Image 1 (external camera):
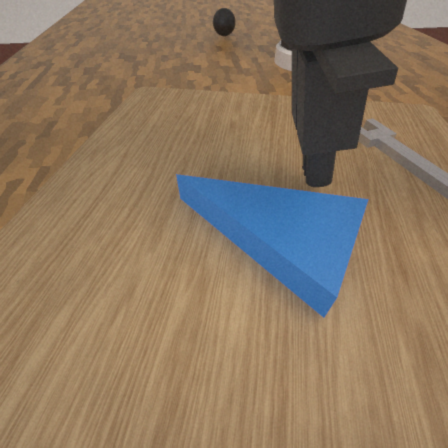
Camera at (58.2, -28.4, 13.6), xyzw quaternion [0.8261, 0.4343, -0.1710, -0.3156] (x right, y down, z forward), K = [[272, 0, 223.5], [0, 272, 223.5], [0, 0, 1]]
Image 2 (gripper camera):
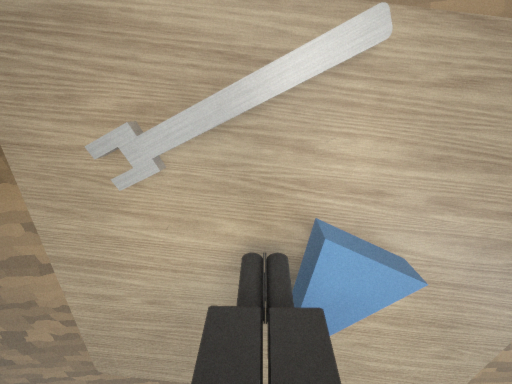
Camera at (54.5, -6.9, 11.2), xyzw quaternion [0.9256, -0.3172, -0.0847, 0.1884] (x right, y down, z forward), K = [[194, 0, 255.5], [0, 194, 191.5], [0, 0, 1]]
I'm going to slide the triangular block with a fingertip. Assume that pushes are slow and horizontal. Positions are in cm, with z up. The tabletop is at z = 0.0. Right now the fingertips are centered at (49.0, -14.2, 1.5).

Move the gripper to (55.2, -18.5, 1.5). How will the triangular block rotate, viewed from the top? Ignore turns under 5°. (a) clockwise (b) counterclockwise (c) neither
a
